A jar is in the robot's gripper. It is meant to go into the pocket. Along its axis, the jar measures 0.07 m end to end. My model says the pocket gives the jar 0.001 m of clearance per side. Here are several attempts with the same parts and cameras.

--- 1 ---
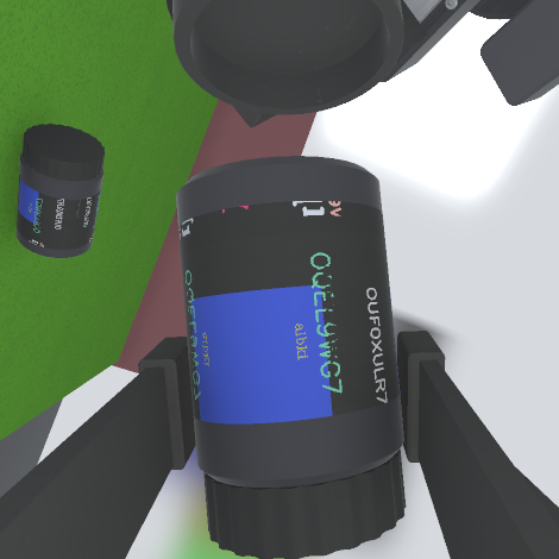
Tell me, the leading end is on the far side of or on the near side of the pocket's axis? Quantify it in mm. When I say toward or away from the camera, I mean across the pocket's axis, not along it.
0.2 mm to the near side

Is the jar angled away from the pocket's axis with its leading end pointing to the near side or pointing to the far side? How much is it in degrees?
9 degrees to the near side

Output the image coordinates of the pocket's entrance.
(292, 53)

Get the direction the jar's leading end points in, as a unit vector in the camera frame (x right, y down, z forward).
[-0.09, -0.99, 0.04]

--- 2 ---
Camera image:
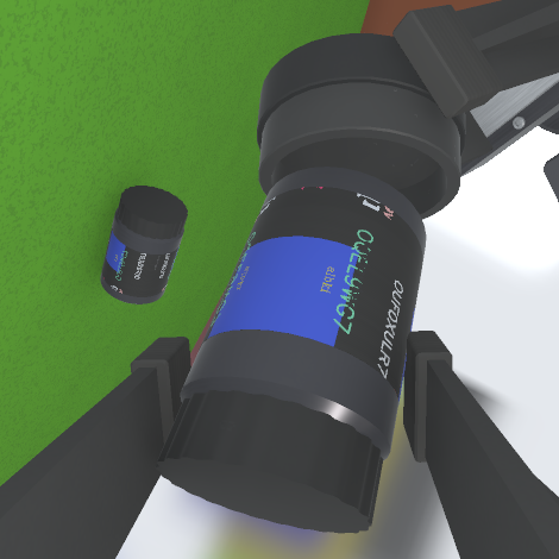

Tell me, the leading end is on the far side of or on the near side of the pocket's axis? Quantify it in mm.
4.2 mm to the far side

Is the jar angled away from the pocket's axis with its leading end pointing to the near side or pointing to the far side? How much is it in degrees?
18 degrees to the far side

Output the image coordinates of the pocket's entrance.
(358, 188)

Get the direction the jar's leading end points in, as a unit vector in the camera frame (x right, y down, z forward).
[0.22, -0.80, 0.56]

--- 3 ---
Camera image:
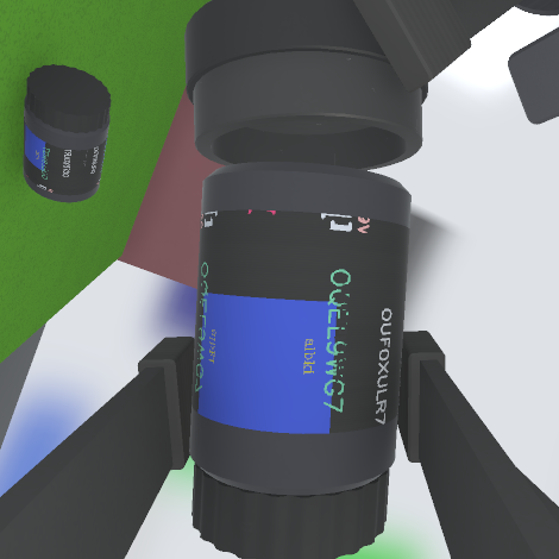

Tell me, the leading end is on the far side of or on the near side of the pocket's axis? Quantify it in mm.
12.1 mm to the near side

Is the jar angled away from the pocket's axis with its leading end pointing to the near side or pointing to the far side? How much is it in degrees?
1 degree to the near side

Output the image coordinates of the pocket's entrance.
(310, 151)

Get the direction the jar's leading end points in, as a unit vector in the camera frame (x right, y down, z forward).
[0.06, -1.00, -0.03]

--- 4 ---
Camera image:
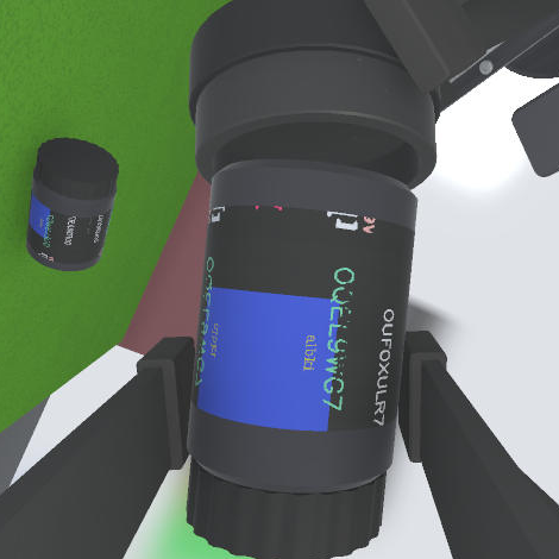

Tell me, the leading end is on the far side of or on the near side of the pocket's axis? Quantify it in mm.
3.3 mm to the near side

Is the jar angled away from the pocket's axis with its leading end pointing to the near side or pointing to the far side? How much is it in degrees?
10 degrees to the near side

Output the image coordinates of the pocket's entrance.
(317, 172)

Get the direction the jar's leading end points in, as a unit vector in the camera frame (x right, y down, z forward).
[0.10, -1.00, 0.00]
